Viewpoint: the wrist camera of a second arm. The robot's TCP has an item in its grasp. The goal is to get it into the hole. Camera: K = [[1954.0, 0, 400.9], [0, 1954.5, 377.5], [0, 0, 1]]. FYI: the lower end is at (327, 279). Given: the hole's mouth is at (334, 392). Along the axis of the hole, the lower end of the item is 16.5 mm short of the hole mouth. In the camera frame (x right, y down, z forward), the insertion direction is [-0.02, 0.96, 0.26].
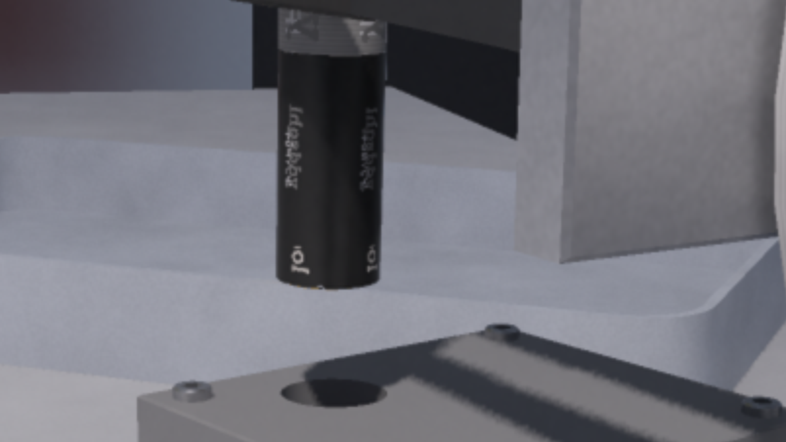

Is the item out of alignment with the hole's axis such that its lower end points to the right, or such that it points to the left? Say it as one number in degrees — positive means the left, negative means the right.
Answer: 1
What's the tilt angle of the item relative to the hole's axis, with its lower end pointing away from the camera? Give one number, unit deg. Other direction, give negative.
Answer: 0
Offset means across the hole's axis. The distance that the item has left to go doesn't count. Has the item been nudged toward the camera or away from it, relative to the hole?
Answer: Toward it
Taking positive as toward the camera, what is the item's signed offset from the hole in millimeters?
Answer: +1.9 mm
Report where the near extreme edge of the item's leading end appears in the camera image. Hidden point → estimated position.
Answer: (327, 291)
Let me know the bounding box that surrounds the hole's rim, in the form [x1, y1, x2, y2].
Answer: [280, 378, 387, 407]
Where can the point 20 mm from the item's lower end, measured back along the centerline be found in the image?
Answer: (330, 133)
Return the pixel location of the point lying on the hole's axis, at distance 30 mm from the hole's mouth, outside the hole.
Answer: (336, 180)
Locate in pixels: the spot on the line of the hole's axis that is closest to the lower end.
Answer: (335, 276)
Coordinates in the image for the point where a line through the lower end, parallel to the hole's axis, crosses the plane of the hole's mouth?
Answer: (326, 396)
